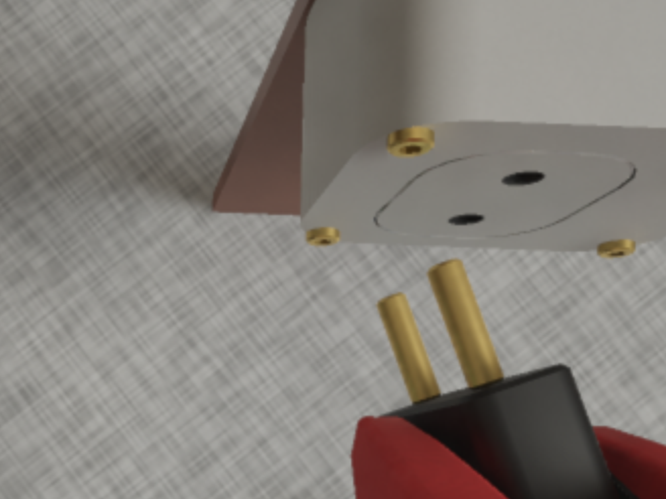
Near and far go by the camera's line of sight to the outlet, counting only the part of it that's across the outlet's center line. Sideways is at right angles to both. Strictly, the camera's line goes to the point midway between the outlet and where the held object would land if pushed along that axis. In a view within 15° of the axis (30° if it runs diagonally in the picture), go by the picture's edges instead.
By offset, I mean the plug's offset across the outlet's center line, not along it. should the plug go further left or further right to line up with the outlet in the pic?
further right
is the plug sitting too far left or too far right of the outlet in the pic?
too far left
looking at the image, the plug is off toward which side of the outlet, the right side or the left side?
the left side
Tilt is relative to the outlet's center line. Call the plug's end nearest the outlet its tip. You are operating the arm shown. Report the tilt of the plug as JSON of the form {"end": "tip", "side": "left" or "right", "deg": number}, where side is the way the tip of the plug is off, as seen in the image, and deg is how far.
{"end": "tip", "side": "left", "deg": 19}
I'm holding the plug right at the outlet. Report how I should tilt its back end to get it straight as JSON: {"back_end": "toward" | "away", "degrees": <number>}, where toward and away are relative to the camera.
{"back_end": "toward", "degrees": 9}
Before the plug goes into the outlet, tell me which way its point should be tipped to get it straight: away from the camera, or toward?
Away
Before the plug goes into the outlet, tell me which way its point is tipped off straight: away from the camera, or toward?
Toward
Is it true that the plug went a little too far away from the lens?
No
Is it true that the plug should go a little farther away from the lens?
Yes
